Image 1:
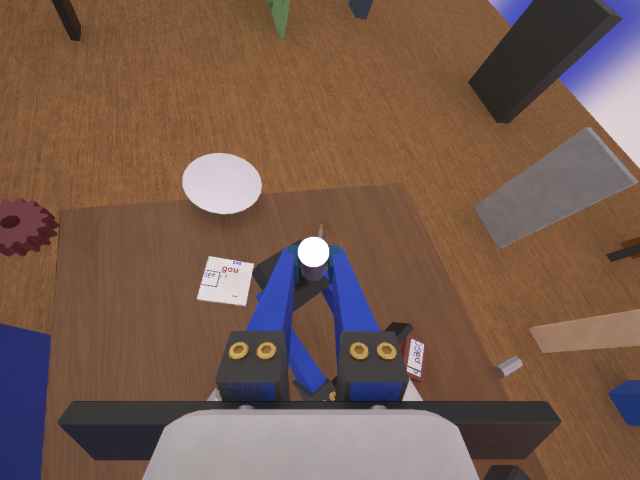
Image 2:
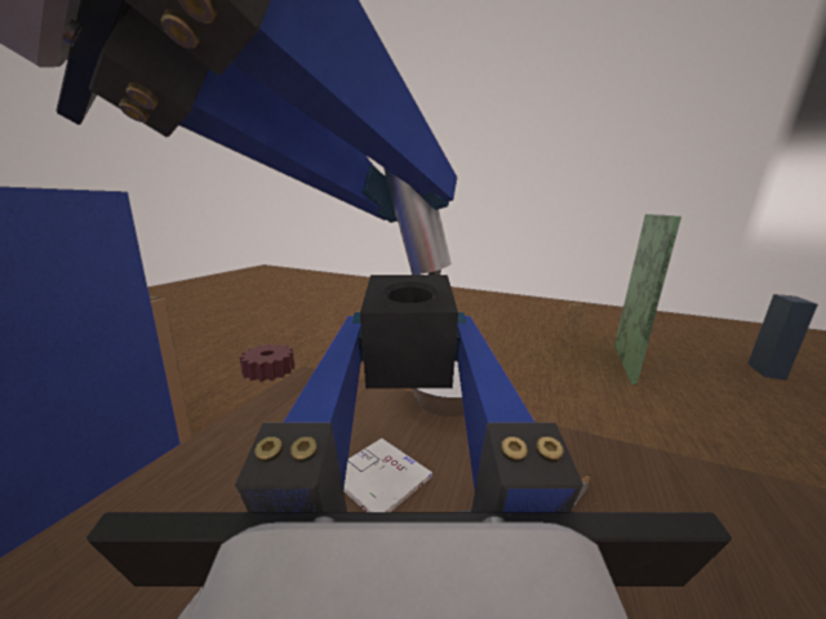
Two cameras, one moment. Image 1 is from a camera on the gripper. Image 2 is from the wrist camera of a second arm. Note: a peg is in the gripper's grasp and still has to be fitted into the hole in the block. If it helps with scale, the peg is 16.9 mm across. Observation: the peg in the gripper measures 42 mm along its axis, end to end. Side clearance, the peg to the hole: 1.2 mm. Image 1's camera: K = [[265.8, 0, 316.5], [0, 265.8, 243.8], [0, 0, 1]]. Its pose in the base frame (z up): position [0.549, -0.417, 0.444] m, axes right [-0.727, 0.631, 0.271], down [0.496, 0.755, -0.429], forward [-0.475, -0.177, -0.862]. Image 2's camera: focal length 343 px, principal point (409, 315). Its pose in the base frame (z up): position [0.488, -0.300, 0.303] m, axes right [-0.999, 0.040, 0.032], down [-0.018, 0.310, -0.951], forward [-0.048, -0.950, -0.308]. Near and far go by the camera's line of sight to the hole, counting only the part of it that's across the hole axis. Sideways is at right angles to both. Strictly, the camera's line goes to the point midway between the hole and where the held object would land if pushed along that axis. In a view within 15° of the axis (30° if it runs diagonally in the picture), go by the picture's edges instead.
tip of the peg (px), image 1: (313, 269)
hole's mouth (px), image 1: (296, 275)
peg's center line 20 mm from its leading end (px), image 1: (313, 261)
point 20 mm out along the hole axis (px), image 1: (305, 269)
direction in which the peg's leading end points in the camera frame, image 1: [-0.01, 0.31, 0.95]
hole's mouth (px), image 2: (410, 291)
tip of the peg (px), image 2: (431, 268)
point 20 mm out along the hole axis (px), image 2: (410, 246)
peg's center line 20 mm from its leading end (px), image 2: (419, 219)
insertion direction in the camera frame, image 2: [0.00, 0.89, 0.46]
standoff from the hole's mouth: 11.4 mm
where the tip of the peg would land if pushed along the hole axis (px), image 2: (430, 294)
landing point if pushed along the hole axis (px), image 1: (308, 272)
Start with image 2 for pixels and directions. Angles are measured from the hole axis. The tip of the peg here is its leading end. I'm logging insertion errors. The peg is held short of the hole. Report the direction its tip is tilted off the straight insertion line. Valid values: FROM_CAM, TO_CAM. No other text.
TO_CAM
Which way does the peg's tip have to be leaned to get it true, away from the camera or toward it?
Away
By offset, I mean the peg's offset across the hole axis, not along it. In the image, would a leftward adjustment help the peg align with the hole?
Yes
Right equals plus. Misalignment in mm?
8.8 mm
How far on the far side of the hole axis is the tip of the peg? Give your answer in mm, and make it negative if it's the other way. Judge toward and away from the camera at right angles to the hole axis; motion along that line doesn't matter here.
-2.6
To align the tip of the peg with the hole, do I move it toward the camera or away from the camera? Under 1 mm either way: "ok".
away
